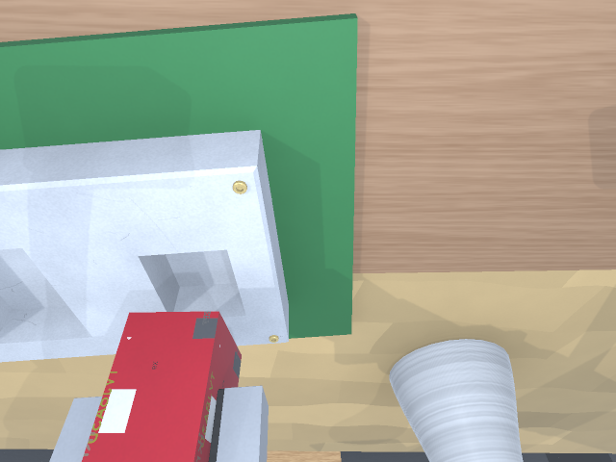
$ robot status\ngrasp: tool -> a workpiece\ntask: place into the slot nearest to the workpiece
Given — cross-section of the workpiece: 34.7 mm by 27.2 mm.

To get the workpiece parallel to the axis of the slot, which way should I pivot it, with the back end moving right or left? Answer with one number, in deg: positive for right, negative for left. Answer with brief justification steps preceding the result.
Leading end at (190, 335)
30 mm back along its center line: (170, 436)
If it were straight, that would be at (171, 431)
The difference has a component of 0.7 px left
At about 3.71 px/mm, that's 0.7 / 3.71 = 0.2 mm
Its back end leans asin(0.2 / 30) = 0° that way
=> 0
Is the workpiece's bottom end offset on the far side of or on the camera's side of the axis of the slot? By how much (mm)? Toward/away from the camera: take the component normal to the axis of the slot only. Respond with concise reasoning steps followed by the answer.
Leading end at (190, 335), slot at (196, 288)
Gap along the axis ≈ 15.8 mm
Pushed straight in, it lands at (198, 297)
Its miss has a component of 8.4 px away from the camera
Scale that way ≈ 1.74 px/mm
Offset = 8.4 / 1.74 = 4.8 mm
=> far side, 4.8 mm
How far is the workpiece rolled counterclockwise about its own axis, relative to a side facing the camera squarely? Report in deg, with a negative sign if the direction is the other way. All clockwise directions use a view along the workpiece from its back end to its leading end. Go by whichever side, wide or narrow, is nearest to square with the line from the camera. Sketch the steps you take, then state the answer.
Across its leading end, its midline runs from (150, 336) to (231, 335)
Square to the camera, that would run from (147, 330) to (232, 341)
So it's rolled about 21° counterclockwise
=> 21
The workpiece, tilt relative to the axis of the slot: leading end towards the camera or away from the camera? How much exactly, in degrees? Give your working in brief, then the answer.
Leading end at (190, 335)
30 mm back along its center line: (170, 436)
If it were straight, that would be at (171, 431)
The difference has a component of 6.7 px away from the camera
At about 1.38 px/mm, that's 6.7 / 1.38 = 4.9 mm
Its back end leans asin(4.9 / 30) = 9° that way, so its leading end points towards the camera
=> towards, 9°
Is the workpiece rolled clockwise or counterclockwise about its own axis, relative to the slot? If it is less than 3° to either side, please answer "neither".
neither
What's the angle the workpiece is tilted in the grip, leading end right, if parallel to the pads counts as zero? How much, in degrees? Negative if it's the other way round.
4
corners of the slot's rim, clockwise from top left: (137, 256), (227, 249), (246, 315), (171, 320)
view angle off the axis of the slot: 52°
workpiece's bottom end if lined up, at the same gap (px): (188, 327)
